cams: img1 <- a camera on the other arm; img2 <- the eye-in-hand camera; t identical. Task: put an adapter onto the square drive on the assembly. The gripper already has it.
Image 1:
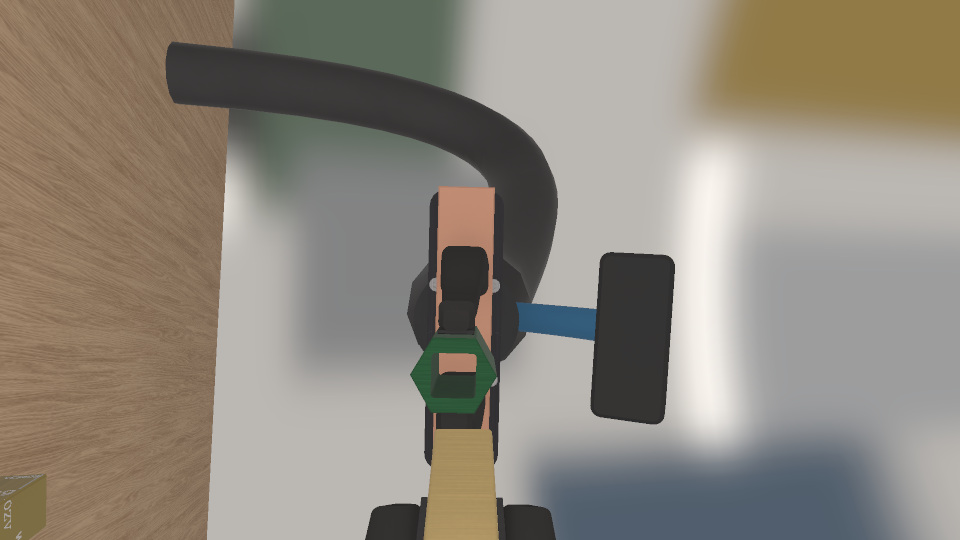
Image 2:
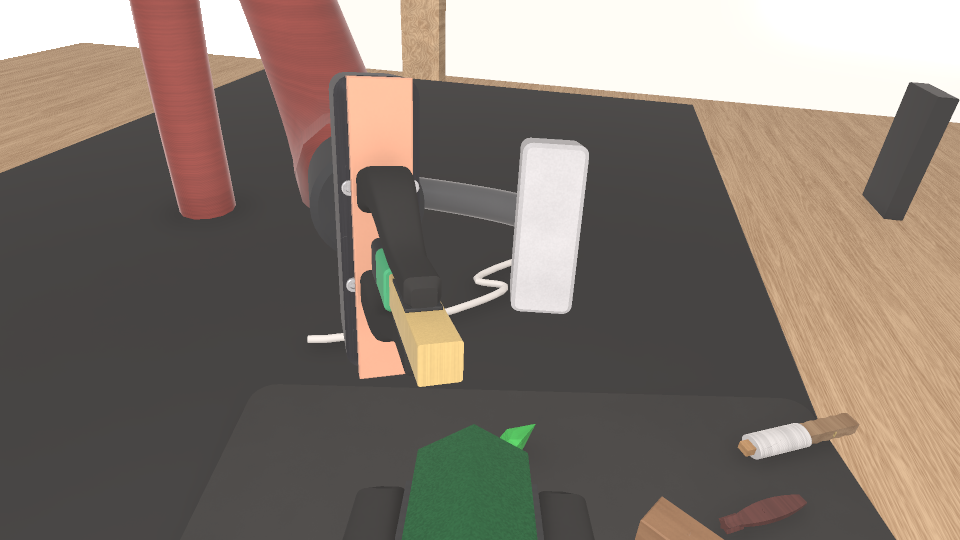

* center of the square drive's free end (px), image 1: [462, 453]
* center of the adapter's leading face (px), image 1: [453, 375]
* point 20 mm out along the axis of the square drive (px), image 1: [464, 393]
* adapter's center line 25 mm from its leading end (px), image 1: [457, 357]
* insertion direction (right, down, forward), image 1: [0.03, 0.31, -0.95]
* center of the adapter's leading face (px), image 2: [472, 476]
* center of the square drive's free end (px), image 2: [440, 364]
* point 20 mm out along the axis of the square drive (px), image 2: [466, 420]
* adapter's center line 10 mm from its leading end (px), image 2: [470, 524]
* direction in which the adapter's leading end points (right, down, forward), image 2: [0.00, -0.33, 0.94]
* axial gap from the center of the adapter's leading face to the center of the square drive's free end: 30.9 mm
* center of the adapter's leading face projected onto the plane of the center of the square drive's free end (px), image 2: [431, 375]
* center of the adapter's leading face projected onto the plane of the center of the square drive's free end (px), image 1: [448, 463]
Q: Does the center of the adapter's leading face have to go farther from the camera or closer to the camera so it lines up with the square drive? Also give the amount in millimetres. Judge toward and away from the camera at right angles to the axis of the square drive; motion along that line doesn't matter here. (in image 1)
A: closer, 2.0 mm
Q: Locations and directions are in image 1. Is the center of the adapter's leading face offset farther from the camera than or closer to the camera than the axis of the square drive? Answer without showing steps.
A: farther
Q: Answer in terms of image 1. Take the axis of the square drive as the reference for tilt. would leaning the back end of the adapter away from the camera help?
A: no
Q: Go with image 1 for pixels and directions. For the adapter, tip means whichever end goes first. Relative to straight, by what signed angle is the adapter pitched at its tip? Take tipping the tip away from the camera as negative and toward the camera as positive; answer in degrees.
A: +17°
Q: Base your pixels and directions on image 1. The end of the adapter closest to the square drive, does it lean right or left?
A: It leans left.
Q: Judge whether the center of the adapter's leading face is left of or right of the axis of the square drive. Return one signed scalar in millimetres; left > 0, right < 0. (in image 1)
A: 2.4
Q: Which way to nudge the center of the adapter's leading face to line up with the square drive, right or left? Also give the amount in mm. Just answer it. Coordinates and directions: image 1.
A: right, 2.4 mm
